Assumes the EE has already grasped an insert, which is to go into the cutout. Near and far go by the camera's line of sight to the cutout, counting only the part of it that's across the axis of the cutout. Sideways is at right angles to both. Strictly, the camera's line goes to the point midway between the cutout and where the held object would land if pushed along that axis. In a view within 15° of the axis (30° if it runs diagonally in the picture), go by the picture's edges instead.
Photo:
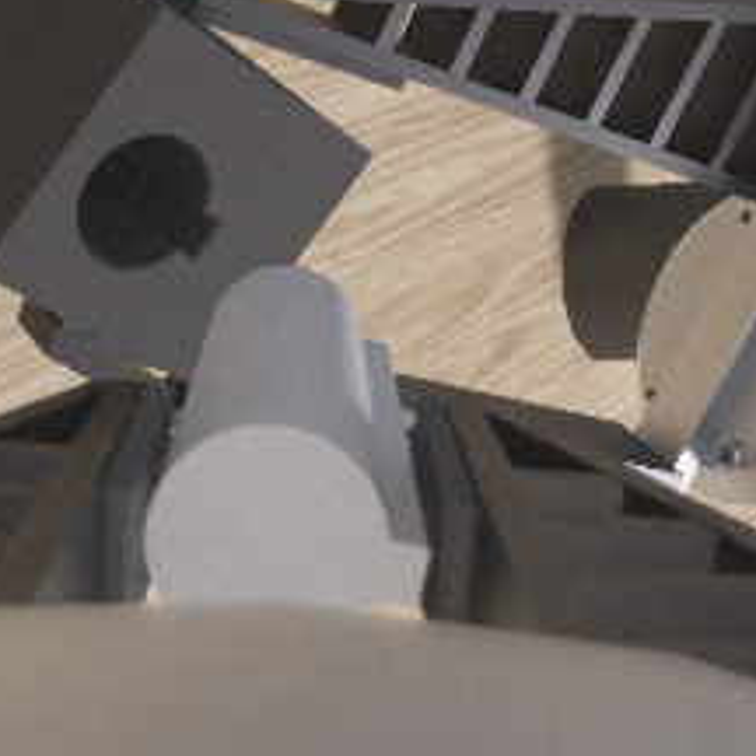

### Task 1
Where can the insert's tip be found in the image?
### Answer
(284, 340)
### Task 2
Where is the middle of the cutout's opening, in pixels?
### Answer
(143, 202)
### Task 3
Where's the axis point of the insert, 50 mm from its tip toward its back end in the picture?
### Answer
(275, 440)
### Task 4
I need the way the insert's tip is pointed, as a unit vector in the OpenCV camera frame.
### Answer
[0.04, -0.19, 0.98]
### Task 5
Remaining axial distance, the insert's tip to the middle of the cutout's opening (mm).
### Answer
34.3 mm
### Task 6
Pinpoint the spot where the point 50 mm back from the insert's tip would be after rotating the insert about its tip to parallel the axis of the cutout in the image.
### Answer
(566, 610)
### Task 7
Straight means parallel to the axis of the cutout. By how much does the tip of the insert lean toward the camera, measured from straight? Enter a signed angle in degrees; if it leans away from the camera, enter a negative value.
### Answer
-37°
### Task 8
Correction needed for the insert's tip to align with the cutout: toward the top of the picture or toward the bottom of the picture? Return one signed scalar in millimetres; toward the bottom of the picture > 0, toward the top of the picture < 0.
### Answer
-0.2
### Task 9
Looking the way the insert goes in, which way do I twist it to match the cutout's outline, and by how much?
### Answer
Clockwise, 24°
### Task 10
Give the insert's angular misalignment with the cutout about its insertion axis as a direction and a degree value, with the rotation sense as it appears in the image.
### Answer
anticlockwise 24 deg
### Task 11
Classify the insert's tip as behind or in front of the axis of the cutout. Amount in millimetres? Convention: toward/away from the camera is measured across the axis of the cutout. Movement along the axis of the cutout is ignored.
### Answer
in front, 0.3 mm
